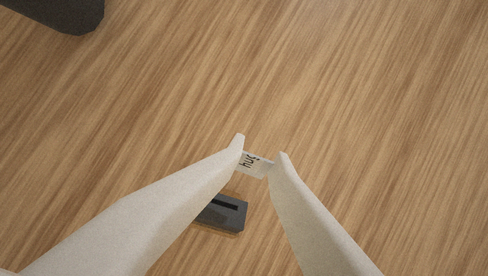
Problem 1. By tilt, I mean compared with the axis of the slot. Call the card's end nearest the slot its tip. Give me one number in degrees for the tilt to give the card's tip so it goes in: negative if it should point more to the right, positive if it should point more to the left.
+8°

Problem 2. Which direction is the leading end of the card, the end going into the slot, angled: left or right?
right

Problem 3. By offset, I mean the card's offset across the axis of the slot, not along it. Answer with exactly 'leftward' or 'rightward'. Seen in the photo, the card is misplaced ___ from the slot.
rightward

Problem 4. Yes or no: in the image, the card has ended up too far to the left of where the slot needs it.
No

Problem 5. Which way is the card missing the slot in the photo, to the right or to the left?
It's missing it to the right.

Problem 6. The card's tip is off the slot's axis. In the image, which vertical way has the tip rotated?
Up

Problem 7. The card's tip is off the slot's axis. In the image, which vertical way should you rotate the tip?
Down

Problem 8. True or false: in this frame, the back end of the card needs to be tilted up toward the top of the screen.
True

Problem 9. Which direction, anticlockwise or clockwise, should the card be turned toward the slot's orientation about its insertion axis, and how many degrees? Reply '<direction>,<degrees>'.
anticlockwise,5

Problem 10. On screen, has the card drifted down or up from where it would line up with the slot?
Up

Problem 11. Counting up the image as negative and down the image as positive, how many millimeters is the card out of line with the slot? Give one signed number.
-13.8 mm

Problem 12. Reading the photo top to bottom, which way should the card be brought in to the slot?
Toward the bottom
